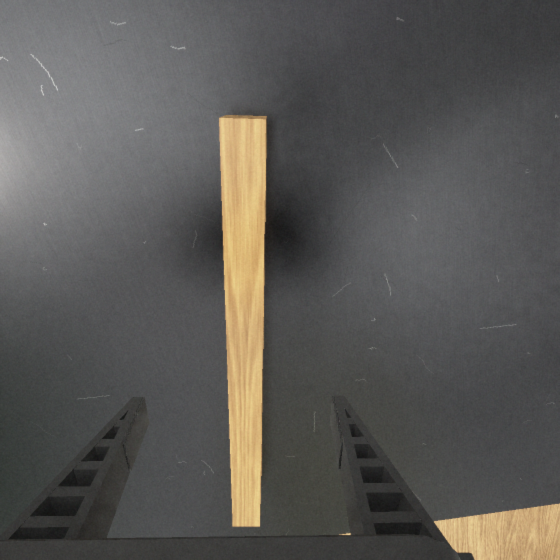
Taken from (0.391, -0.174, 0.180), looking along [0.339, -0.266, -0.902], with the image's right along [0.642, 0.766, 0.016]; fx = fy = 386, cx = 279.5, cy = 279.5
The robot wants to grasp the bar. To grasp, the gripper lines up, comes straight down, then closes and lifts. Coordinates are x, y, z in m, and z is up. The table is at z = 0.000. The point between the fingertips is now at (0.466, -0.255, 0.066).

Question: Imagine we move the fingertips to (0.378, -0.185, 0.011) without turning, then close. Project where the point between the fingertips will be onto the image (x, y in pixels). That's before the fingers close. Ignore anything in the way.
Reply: (230, 89)

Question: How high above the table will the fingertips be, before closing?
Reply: 0.011 m

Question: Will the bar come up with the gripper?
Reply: No

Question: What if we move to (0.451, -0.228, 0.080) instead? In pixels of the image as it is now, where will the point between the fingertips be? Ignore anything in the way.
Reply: (266, 375)

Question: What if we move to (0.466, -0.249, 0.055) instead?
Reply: (251, 382)

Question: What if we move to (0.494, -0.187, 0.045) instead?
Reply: (411, 330)

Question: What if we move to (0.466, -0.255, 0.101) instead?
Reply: (230, 491)

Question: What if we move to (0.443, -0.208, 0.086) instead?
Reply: (300, 336)

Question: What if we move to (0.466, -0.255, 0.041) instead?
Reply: (243, 367)

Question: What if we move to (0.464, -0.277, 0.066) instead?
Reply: (195, 434)

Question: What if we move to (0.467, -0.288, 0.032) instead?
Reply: (197, 391)
